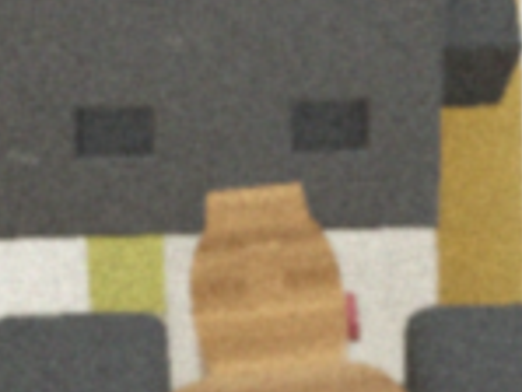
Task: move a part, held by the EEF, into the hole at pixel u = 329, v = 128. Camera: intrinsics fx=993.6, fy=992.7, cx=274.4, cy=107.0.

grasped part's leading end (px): (256, 215)
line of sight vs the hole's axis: 15.9°
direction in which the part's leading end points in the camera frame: [-0.06, -0.24, 0.97]
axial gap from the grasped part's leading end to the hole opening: 21.9 mm
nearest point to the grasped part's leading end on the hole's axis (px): (347, 191)
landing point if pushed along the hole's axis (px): (255, 147)
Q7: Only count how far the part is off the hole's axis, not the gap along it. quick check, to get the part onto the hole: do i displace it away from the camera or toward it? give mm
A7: toward the camera, 1.0 mm
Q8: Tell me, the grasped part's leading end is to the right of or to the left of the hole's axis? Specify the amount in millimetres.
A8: 8.4 mm left
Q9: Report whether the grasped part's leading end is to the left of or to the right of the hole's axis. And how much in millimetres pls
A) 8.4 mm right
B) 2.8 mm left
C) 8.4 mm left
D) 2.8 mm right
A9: C
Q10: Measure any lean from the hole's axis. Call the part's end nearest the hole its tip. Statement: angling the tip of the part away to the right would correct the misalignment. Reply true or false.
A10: true
